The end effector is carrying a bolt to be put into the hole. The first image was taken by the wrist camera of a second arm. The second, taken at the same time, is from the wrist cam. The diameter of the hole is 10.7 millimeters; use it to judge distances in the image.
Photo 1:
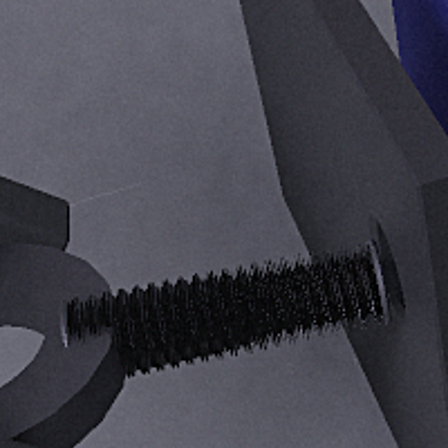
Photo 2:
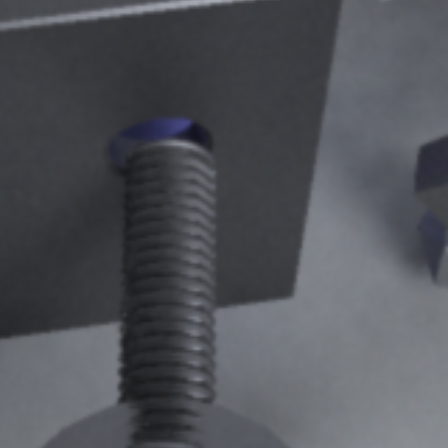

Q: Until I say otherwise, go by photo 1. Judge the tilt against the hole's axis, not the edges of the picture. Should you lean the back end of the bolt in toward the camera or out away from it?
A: toward

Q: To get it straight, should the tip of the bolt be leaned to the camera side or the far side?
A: Lean it 6.8° to the far side.

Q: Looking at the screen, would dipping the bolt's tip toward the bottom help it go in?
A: No

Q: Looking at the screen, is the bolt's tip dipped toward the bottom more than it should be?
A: Yes

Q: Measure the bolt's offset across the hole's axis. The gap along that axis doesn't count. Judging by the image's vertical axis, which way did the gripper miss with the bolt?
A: Down

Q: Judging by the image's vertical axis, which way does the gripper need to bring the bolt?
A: Up

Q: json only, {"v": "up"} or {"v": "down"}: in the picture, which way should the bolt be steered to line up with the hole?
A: {"v": "up"}
